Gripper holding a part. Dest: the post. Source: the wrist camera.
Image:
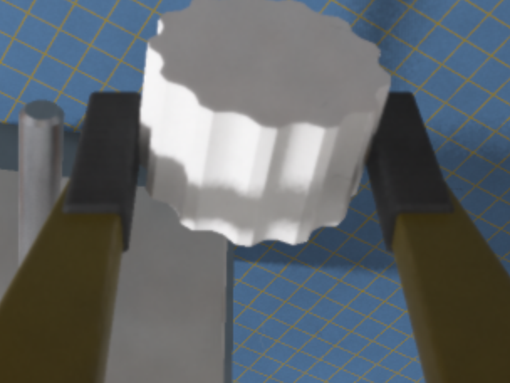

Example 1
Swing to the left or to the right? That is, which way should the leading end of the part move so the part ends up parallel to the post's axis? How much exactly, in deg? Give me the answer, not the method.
0°
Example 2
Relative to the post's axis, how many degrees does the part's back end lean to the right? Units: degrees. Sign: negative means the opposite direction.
0
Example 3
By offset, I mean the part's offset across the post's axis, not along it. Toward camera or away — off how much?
9.8 mm toward the camera.
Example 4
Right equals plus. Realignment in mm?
-33.3 mm
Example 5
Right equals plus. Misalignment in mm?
33.3 mm
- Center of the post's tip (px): [41, 109]
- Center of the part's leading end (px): [247, 164]
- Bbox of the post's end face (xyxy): [24, 99, 58, 120]
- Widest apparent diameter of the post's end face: 34 px
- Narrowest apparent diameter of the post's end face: 20 px
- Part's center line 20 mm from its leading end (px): [269, 57]
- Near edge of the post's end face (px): [38, 119]
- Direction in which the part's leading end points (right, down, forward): [-0.14, 0.82, 0.56]
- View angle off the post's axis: 53°
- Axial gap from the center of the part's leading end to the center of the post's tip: 1.2 mm
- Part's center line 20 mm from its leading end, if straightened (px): [269, 56]
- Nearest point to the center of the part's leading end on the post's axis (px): [41, 104]
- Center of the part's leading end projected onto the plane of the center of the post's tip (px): [246, 170]
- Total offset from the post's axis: 34.7 mm
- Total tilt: 0°
